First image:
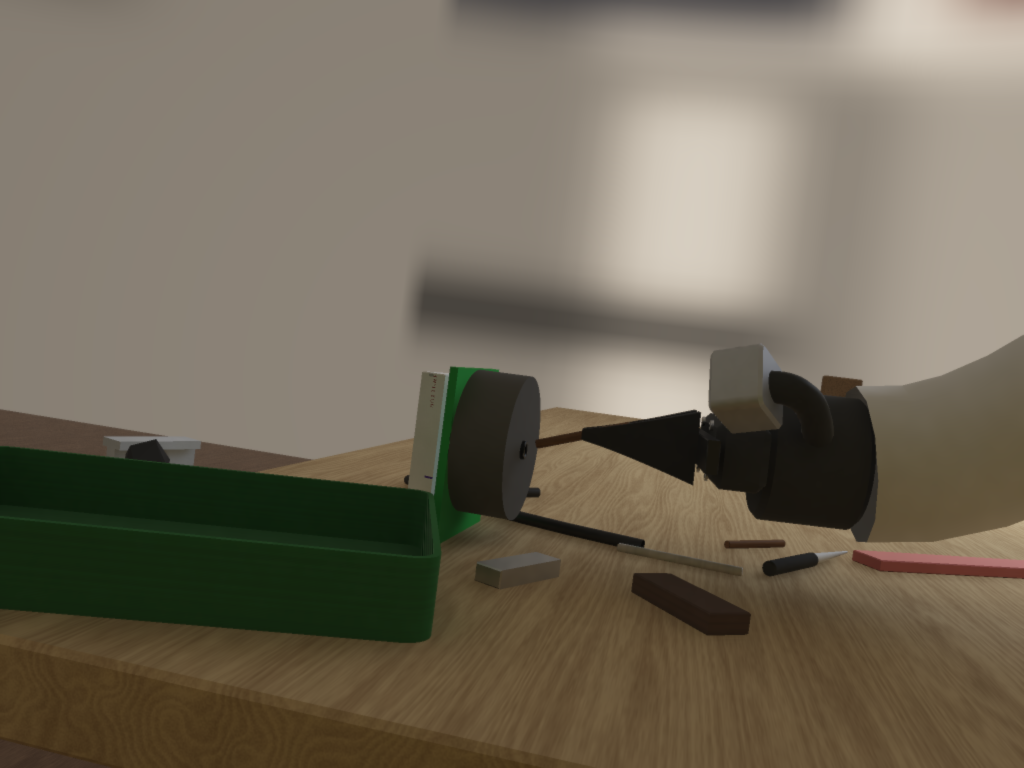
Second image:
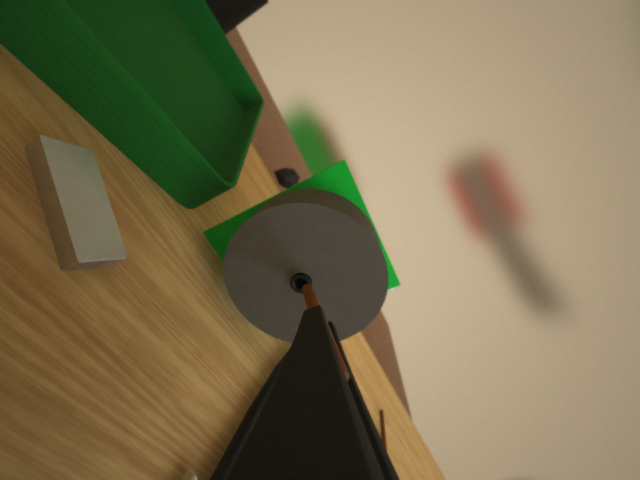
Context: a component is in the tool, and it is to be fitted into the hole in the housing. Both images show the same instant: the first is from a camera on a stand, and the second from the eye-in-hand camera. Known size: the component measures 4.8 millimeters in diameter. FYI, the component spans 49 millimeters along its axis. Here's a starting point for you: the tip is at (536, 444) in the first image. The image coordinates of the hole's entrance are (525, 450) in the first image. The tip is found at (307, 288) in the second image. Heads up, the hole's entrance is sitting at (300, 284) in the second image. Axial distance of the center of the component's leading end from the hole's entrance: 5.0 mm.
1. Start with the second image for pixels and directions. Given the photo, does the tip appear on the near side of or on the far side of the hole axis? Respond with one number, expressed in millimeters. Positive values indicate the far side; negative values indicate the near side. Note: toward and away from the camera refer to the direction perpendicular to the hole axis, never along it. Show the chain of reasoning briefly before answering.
The second image: tip at (307, 288), hole at (300, 284)
The first image: tip at (536, 444), hole at (525, 450)
Let g be the gap along the axis, d the offset away from the second image's camera, and s the offset to the right in the second image
s ≈ 3.2 mm
In the second image it looks 1.0 mm out along the axis: 0.57 g + 0.82 d - 0.02 s = 1.0
In the first image it looks 4.9 mm out along the axis: 0.98 g + 0.18 d + 0.12 s = 4.9
Solving: g = 5.0 mm, d = -2.2 mm
Answer: -2.2
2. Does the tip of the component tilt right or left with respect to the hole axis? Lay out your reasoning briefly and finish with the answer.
Tip at (307, 288)
10 mm back along its center line: (311, 299)
If it were straight, that would be at (303, 303)
The difference has a component of 6.2 px right
At about 2.58 px/mm, that's 6.2 / 2.58 = 2.4 mm
Its tail end leans asin(2.4 / 10) = 14° that way, so its tip points left
Answer: left
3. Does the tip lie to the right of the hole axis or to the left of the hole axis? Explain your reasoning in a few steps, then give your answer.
Tip at (307, 288), hole at (300, 284)
Gap along the axis ≈ 5.0 mm
Pushed straight in, it lands at (308, 282)
Its miss has a component of 7.3 px right
Scale that way ≈ 2.24 px/mm
Offset = 7.3 / 2.24 = 3.3 mm
Answer: right
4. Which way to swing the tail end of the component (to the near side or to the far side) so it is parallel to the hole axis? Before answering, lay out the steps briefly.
Tip at (307, 288)
10 mm back along its center line: (311, 299)
If it were straight, that would be at (303, 303)
The difference has a component of 4.7 px to the near side
At about 2.09 px/mm, that's 4.7 / 2.09 = 2.2 mm
Its tail end leans asin(2.2 / 10) = 13° that way, so its tip points to the far side
Answer: far side
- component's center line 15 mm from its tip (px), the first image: (564, 438)
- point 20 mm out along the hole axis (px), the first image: (563, 456)
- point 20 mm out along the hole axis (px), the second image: (292, 314)
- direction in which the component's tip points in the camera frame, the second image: [-0.21, -0.24, 0.95]
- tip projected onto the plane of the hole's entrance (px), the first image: (527, 442)
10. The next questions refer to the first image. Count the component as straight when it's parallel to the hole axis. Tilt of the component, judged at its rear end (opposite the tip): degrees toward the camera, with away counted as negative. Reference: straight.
3°
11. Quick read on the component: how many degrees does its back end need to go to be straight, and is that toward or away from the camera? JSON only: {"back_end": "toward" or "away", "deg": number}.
{"back_end": "away", "deg": 3}
